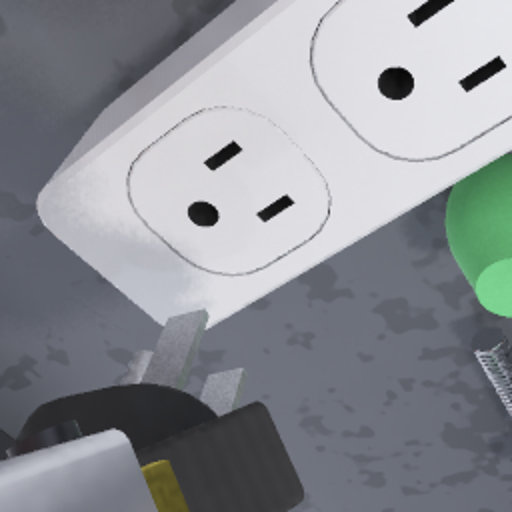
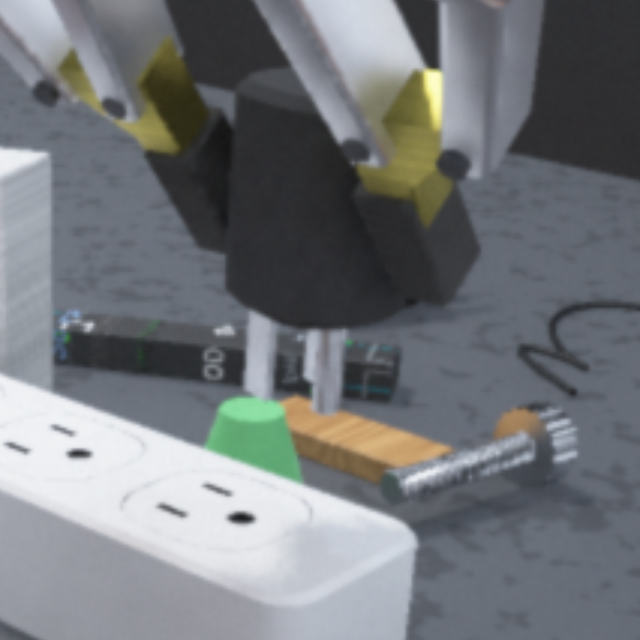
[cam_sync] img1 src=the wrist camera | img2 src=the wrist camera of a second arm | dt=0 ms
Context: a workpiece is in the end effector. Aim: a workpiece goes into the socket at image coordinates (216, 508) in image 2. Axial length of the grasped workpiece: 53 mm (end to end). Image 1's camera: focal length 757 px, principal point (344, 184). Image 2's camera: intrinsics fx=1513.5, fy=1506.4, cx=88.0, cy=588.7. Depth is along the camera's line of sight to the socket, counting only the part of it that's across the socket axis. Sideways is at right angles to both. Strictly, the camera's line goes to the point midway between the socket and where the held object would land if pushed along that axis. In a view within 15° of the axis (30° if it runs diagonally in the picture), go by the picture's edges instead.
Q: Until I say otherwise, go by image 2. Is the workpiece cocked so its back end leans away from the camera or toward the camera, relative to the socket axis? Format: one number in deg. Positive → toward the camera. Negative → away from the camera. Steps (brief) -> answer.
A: Leading end at (305, 399)
30 mm back along its center line: (319, 229)
If it were straight, that would be at (317, 228)
The difference has a component of 0.6 px toward the camera
At about 1.6 px/mm, that's 0.6 / 1.6 = 0.4 mm
Its back end leans asin(0.4 / 30) = 1° that way, so its leading end points away from the camera
Answer: 1
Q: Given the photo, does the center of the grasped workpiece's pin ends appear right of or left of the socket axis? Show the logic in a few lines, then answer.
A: Leading end at (305, 399), socket at (216, 508)
Gap along the axis ≈ 21.9 mm
Pushed straight in, it lands at (296, 513)
Its miss has a component of 80.2 px right
Scale that way ≈ 5.56 px/mm
Offset = 80.2 / 5.56 = 14.4 mm
Answer: Right
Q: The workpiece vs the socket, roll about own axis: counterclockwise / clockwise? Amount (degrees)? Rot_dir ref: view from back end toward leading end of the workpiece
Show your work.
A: Across its leading end, its midline runs from (271, 406) to (338, 392)
Matched to the socket, that would run from (279, 410) to (329, 389)
So it's rolled about 17° clockwise
Answer: Clockwise, 17°
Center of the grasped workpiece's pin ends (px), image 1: (180, 351)
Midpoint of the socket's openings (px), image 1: (227, 197)
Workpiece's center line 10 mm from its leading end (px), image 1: (160, 402)
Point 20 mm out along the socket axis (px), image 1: (197, 274)
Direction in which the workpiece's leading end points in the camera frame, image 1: [0.11, -0.55, 0.83]
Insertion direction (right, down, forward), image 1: [0.09, -0.55, 0.83]
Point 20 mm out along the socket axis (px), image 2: (221, 405)
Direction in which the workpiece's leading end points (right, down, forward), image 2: [-0.01, 0.87, 0.49]
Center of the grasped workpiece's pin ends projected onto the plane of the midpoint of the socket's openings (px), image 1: (214, 261)
